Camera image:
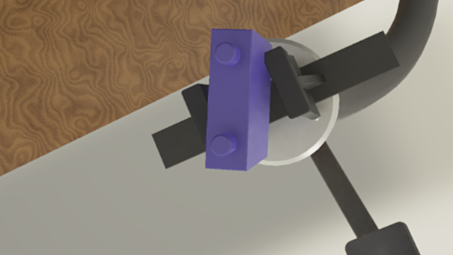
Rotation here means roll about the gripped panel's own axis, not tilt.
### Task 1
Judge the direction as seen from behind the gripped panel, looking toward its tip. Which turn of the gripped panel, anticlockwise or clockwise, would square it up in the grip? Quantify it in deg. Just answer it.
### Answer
clockwise, 26°
